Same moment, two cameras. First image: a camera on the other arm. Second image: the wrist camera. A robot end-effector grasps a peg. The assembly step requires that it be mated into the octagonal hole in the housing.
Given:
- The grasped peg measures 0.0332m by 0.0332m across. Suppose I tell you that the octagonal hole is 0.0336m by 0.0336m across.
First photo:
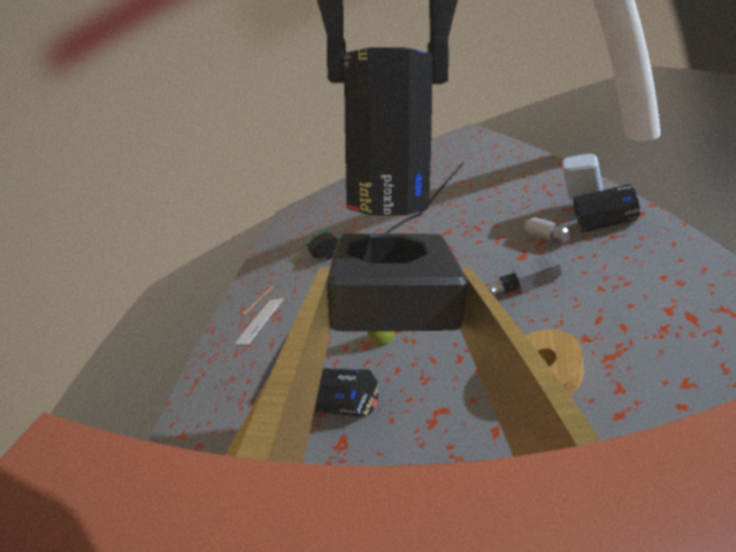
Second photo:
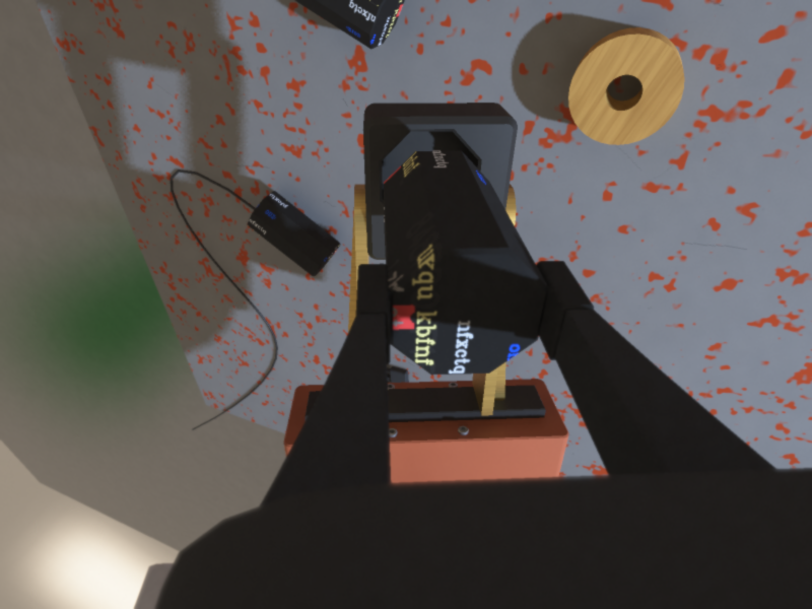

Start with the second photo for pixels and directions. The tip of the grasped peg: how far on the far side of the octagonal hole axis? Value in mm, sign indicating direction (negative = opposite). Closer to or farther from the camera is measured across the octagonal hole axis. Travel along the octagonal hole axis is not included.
0

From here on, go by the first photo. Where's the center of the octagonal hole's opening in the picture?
(386, 247)

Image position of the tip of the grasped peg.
(387, 205)

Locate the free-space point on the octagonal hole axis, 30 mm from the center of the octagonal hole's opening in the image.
(387, 179)

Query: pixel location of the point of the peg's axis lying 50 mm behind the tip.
(387, 85)

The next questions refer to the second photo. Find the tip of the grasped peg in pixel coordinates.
(435, 201)

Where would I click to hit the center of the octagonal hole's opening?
(429, 180)

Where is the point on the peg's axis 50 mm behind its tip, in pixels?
(458, 286)

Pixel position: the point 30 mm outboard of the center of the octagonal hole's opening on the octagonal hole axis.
(439, 216)

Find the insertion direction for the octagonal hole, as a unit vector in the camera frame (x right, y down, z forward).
[-0.05, -0.57, 0.82]

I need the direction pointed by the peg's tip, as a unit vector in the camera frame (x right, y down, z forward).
[-0.05, -0.57, 0.82]

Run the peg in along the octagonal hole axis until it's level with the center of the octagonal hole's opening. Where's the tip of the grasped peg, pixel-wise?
(429, 180)

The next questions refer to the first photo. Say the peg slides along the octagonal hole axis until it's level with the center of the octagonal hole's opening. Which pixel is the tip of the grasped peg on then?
(386, 247)
